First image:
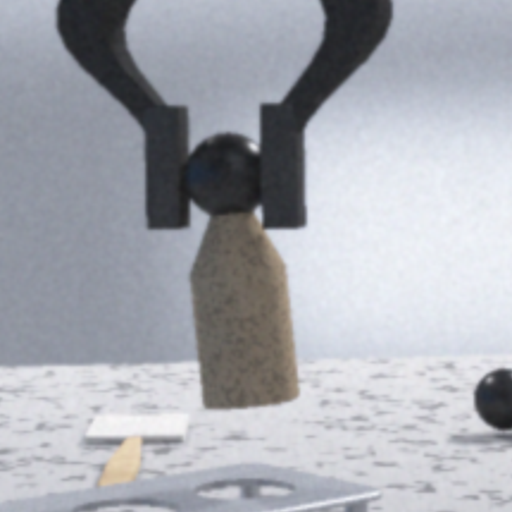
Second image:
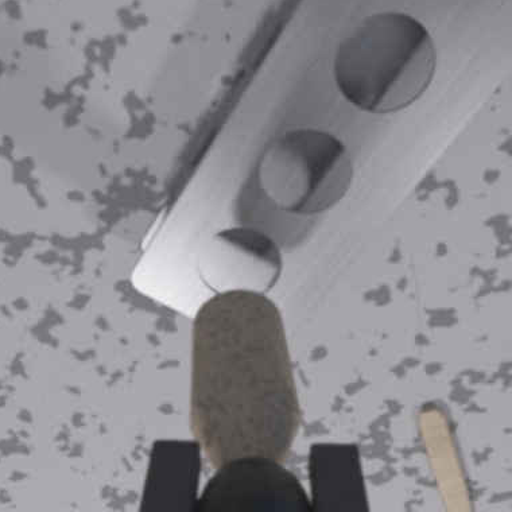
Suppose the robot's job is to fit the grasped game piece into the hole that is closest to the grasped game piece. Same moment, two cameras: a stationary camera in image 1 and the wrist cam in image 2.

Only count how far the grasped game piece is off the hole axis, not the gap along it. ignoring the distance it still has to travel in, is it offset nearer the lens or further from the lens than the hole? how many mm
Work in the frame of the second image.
further from the lens, 5.6 mm
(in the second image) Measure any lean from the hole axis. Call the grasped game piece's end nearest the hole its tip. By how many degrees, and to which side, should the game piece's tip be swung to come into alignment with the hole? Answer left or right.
5.0 degrees, right
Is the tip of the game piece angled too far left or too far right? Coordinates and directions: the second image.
Too far left
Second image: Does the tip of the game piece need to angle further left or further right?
Further right
